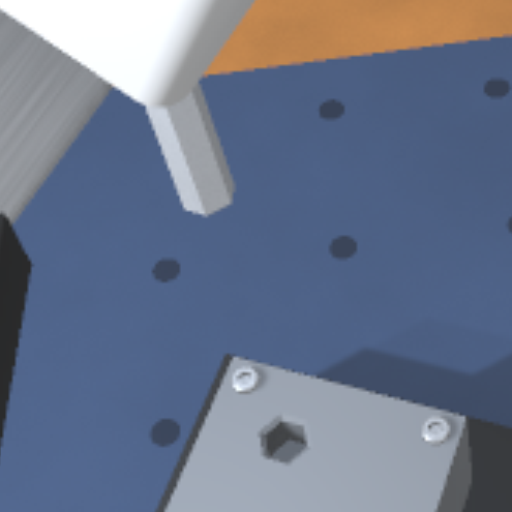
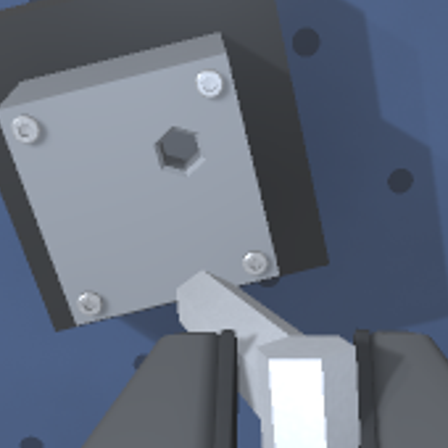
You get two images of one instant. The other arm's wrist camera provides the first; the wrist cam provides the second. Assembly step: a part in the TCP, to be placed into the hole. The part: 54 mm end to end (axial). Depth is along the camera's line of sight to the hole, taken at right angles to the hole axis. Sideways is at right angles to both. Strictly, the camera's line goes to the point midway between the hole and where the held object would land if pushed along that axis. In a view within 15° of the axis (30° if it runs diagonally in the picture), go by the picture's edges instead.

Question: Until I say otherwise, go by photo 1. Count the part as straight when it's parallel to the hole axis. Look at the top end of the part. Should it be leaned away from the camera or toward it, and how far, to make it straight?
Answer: Toward the camera, 17 degrees
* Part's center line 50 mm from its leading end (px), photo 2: (310, 398)
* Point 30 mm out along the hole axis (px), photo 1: (262, 377)
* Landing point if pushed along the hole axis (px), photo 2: (194, 147)
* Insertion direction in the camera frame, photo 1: [0.10, 0.56, 0.82]
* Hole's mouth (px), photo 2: (180, 152)
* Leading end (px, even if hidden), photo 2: (204, 300)
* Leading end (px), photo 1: (210, 200)
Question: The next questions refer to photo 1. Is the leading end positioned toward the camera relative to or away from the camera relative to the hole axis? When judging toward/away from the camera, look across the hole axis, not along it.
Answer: Away
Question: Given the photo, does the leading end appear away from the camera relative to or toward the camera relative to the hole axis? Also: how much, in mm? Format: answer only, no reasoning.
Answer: Away, 3.0 mm
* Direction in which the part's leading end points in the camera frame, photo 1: [0.20, 0.76, 0.63]
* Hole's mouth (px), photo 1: (285, 438)
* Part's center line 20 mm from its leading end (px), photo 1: (176, 105)
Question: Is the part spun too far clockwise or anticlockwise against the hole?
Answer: clockwise
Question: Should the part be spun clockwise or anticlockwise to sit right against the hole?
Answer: anticlockwise
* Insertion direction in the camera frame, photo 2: [-0.10, -0.46, 0.88]
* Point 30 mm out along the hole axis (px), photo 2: (180, 189)
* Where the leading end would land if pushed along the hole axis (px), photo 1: (290, 424)
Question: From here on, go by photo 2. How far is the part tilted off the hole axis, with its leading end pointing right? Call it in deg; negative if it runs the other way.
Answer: -10
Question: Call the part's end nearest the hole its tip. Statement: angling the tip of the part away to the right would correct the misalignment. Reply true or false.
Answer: true
